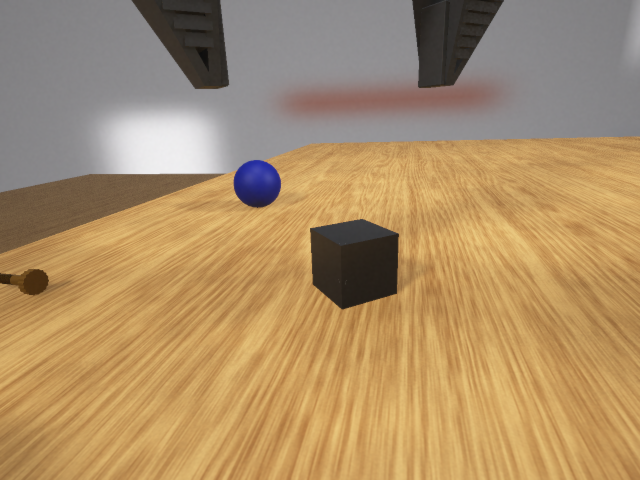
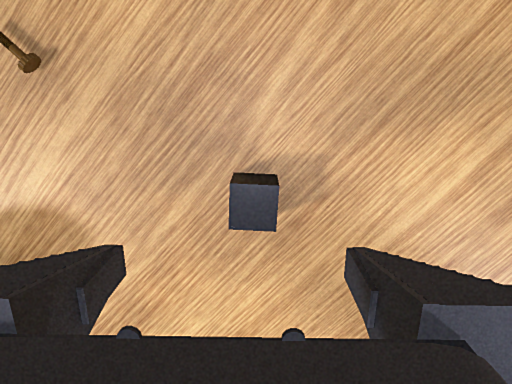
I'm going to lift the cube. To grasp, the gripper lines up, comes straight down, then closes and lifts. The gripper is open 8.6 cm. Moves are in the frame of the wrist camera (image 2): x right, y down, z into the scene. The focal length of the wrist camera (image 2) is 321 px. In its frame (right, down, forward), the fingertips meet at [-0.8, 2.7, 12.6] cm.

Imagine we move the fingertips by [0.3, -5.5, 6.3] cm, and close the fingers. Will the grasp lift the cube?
No.

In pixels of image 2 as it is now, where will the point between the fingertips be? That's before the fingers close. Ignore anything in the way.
[247, 144]

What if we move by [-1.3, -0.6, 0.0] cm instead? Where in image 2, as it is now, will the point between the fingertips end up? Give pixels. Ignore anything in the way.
[202, 244]

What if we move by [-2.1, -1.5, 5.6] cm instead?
[204, 212]

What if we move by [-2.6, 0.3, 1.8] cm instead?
[179, 258]

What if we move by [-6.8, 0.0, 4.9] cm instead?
[115, 241]
